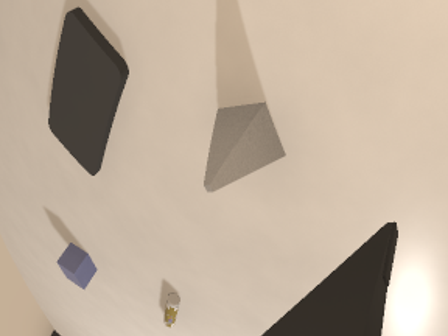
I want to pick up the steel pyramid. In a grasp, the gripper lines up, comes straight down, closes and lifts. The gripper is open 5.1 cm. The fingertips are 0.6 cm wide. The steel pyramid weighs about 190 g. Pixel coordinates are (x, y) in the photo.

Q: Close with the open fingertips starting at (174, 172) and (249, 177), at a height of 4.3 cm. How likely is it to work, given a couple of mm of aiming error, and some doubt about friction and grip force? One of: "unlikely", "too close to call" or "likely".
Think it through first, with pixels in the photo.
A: Way in: clear.
The fingers overlap it by 0.8 cm from their tips.
Width at the pads: 0.9 cm
Once gripped, the pads press on it about 20° from head-on.
Weight: about 190 g
Center of mass: (240, 146), 0.2 cm horizontally from the middle of where it's gripped
The pads can hold that.
Answer: likely
